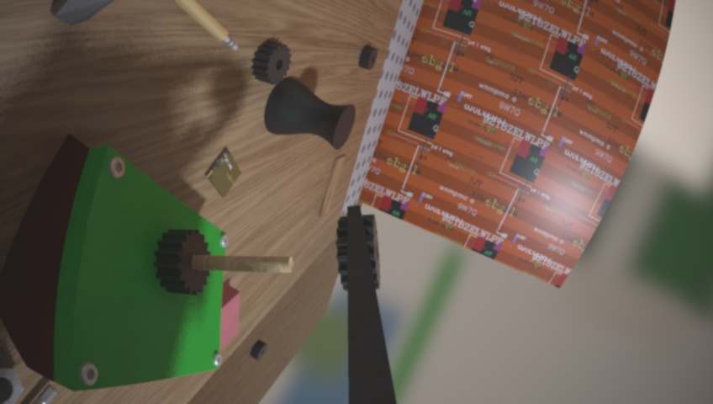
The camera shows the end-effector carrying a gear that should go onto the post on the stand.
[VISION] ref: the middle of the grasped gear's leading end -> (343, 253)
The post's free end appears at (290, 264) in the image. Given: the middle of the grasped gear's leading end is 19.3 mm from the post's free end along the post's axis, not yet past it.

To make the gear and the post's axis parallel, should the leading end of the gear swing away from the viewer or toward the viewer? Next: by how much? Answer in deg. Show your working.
If it were straight, the gear would be seen about 85° from end-on
It's seen about 80° from end-on
Its back end leans 85 - 80 = 5° toward the viewer, so its leading end points away from the viewer
Final answer: 5 degrees toward

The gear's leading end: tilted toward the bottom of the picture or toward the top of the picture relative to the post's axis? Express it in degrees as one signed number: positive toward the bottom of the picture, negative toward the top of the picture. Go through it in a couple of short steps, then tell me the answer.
Leading end at (343, 253)
10 mm back along its center line: (371, 252)
If it were straight, that would be at (371, 253)
The difference has a component of 1.2 px toward the top of the picture
At about 2.83 px/mm, that's 1.2 / 2.83 = 0.4 mm
Its back end leans asin(0.4 / 10) = 2° that way, so its leading end points toward the bottom of the picture
Final answer: 2
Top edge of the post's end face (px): (290, 256)
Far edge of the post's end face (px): (292, 264)
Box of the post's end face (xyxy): [288, 256, 292, 272]
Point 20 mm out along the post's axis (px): (345, 264)
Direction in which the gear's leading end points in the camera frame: [-0.99, 0.09, 0.11]
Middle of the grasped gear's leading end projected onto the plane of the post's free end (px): (290, 254)
